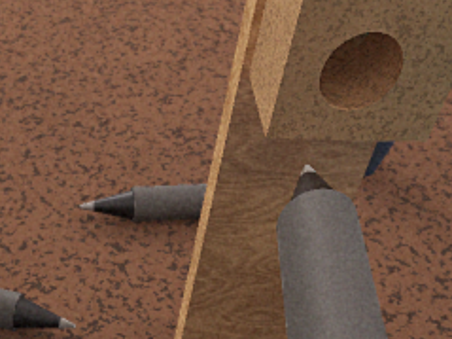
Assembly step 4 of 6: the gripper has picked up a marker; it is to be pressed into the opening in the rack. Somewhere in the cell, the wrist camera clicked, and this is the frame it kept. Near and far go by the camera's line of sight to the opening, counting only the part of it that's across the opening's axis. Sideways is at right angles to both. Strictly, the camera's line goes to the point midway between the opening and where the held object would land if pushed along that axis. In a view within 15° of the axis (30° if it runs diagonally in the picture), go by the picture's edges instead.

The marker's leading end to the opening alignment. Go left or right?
Right

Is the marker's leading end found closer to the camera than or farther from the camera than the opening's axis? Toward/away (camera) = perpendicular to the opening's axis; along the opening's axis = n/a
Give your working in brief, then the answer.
Leading end at (306, 168), opening at (360, 72)
Gap along the axis ≈ 11.3 mm
Pushed straight in, it lands at (298, 142)
Its miss has a component of 33.9 px farther from the camera
Scale that way ≈ 3.61 px/mm
Offset = 33.9 / 3.61 = 9.4 mm
Answer: Farther

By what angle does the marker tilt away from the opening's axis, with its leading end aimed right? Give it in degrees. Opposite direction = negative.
3

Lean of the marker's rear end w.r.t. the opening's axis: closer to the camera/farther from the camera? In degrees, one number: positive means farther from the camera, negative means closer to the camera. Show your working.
If it were straight, the marker would be seen about 35° from end-on
It's seen about 28° from end-on
Its rear end leans 35 - 28 = 7° closer to the camera, so its leading end points farther from the camera
Answer: -7
